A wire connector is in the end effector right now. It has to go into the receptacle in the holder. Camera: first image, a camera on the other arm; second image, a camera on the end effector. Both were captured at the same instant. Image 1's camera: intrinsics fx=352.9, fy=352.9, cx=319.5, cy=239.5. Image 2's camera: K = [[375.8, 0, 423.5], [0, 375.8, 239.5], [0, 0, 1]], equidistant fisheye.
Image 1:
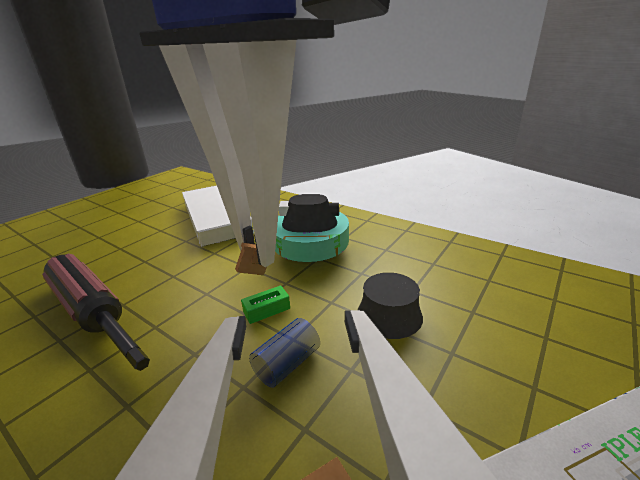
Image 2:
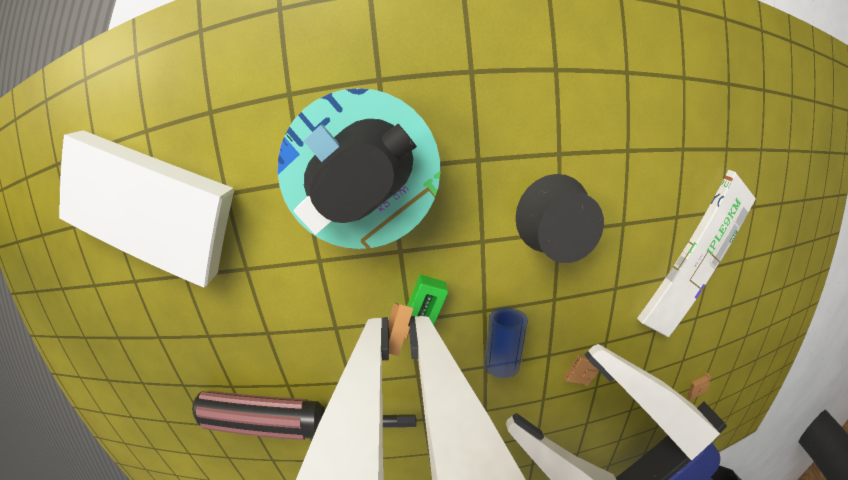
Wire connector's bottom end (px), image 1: (249, 272)
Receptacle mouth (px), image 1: (265, 297)
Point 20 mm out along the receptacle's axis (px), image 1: (260, 268)
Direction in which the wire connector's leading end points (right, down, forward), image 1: [-0.35, 0.90, 0.25]
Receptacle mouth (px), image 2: (424, 312)
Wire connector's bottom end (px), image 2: (393, 323)
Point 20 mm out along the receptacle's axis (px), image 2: (428, 339)
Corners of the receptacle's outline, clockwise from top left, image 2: (426, 293), (437, 296), (423, 329), (412, 326)
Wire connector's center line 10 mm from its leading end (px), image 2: (396, 327)
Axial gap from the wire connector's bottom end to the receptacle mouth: 10.6 mm
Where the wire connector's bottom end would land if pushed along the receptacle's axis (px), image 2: (393, 309)
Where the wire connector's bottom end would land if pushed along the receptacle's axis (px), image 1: (252, 287)
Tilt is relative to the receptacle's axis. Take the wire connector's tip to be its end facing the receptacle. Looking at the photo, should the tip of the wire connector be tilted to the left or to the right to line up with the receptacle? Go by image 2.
To the right.
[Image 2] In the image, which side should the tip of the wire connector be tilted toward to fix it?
Right
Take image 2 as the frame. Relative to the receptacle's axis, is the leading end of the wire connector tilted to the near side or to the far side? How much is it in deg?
Far side, 25.2°
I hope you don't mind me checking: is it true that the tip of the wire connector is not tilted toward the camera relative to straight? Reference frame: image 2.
Yes
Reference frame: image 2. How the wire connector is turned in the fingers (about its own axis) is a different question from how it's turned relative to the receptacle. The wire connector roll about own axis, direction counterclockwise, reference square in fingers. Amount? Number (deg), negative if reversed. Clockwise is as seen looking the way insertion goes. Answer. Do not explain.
-19.4
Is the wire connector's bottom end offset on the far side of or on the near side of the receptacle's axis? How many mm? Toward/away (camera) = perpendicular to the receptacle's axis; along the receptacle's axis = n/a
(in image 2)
Near side, 2.3 mm
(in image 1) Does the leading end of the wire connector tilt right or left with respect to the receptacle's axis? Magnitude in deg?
Left, 25.8°
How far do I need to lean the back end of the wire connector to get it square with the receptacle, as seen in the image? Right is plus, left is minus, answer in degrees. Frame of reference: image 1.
-25.8°
